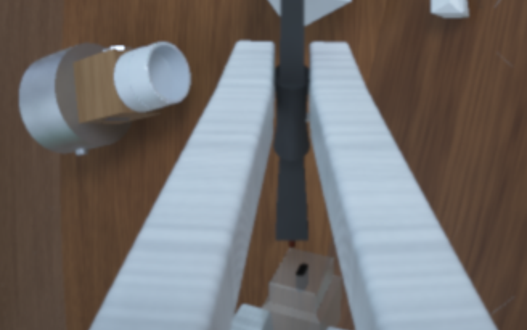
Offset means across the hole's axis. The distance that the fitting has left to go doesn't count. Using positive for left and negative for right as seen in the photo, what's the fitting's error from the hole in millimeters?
+2.1 mm
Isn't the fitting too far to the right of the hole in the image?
No
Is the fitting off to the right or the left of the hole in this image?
The left
